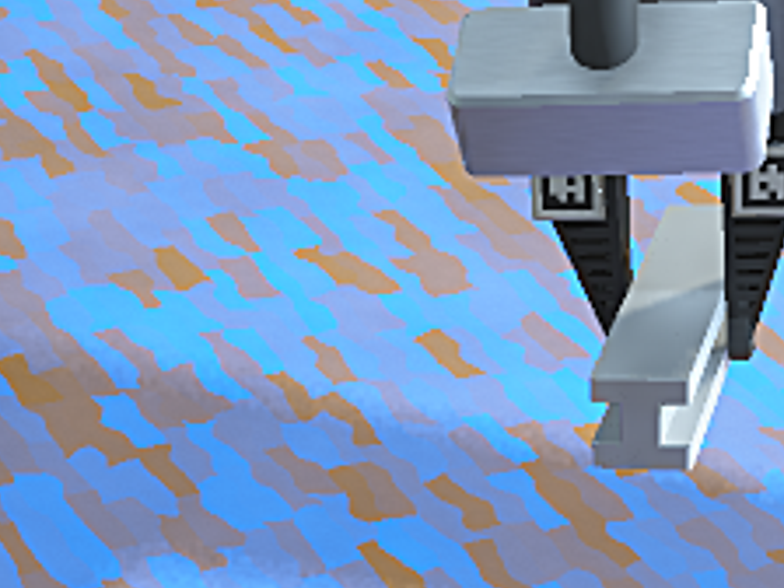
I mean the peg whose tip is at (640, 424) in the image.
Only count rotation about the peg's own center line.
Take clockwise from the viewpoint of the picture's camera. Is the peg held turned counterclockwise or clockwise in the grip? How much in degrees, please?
Clockwise, 2°
